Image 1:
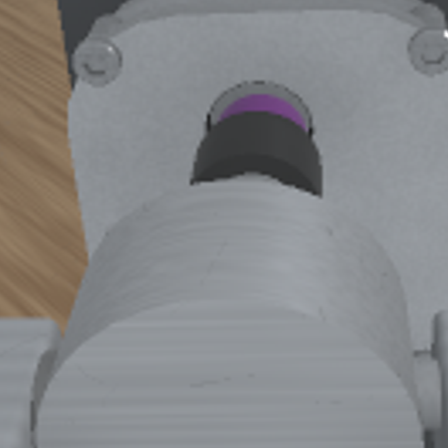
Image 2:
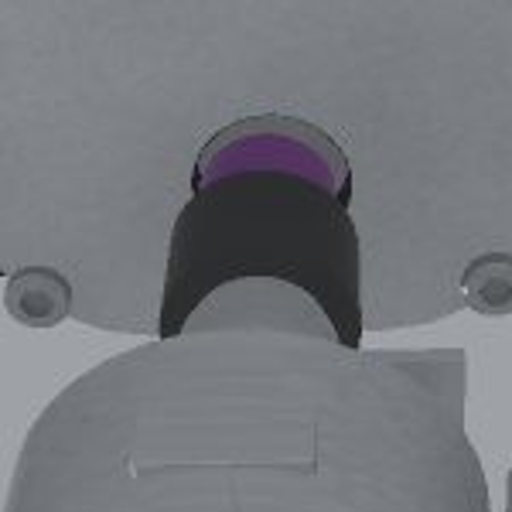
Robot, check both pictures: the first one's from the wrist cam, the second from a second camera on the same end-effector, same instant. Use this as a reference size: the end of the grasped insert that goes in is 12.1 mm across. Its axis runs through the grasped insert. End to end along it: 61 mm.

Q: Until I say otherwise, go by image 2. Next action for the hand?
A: It's lined up and straight, so slide it straight in.

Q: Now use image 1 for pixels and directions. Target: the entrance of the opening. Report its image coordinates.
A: (259, 130)

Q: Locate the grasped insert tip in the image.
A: (261, 134)

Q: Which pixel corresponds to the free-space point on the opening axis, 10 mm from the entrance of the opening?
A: (255, 166)

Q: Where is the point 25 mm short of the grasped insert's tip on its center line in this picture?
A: (251, 232)

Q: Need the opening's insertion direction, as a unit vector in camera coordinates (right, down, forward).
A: [0.03, -0.52, 0.85]

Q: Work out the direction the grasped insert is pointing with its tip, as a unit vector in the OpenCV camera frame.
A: [0.03, -0.52, 0.85]

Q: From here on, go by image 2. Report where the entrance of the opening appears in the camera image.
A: (271, 185)

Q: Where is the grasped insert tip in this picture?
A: (268, 190)

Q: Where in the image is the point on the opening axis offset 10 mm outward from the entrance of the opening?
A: (268, 248)

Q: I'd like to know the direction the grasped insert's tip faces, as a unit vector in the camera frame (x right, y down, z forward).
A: [0.03, -0.60, 0.80]

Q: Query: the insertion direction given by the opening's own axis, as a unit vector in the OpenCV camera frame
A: [0.03, -0.60, 0.80]

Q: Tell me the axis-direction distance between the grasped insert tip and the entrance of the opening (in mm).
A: 0.9

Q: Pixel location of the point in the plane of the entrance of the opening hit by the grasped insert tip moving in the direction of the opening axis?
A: (268, 185)

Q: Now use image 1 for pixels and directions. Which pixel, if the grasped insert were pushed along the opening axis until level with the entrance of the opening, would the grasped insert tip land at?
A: (261, 131)
